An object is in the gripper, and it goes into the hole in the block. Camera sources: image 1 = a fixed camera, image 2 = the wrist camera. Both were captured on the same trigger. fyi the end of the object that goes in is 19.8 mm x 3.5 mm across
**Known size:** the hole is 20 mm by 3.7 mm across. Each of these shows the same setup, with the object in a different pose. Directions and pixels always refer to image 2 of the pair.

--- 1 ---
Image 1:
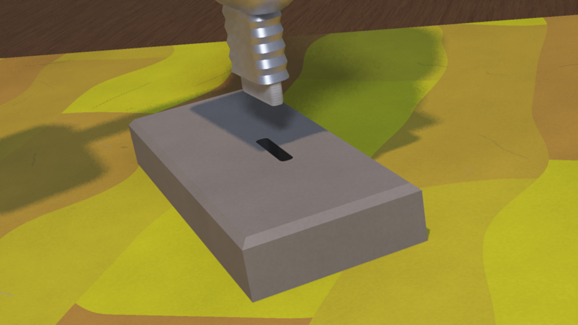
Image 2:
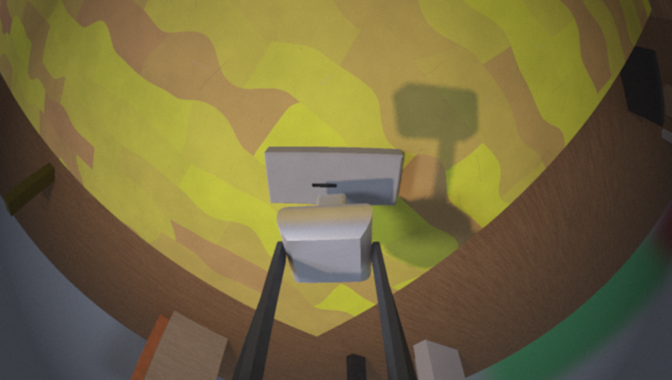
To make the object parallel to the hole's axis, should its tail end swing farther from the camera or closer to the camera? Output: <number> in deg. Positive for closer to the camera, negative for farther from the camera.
+2
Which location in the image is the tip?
(332, 195)
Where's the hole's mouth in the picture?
(324, 185)
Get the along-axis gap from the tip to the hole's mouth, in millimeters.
13.0

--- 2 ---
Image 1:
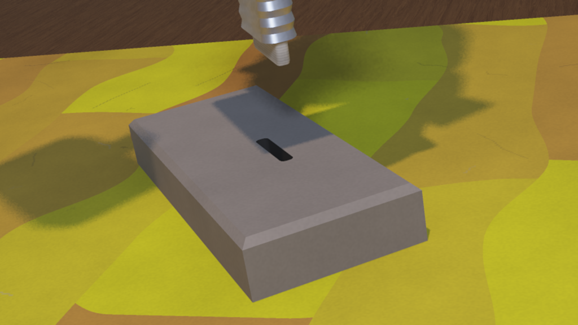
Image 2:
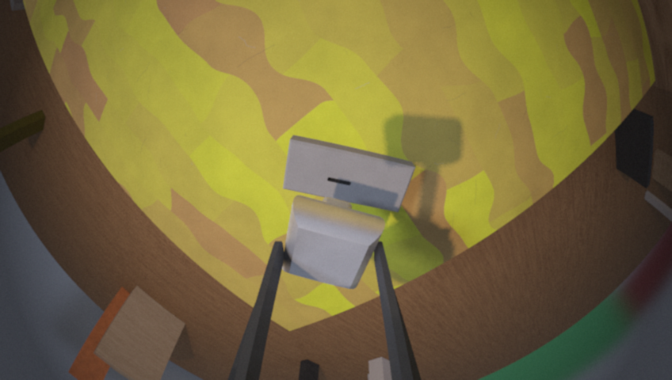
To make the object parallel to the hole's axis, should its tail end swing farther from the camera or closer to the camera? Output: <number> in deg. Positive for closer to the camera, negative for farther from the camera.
-1
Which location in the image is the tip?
(337, 200)
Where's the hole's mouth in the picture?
(339, 181)
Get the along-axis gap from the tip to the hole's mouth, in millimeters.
25.6

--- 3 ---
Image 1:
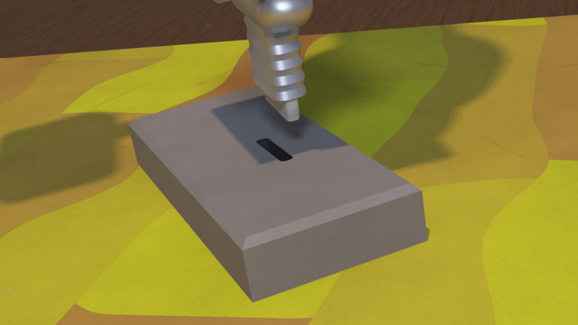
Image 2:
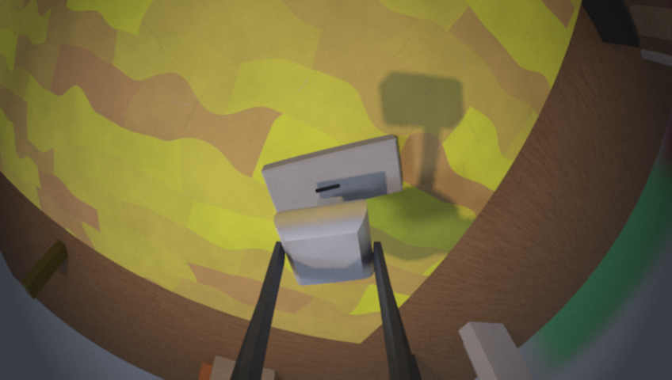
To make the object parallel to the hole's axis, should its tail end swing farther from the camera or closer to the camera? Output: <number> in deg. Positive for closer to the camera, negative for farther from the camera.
+1
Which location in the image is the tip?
(329, 199)
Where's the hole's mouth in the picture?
(327, 188)
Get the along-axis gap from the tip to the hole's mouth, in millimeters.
10.6
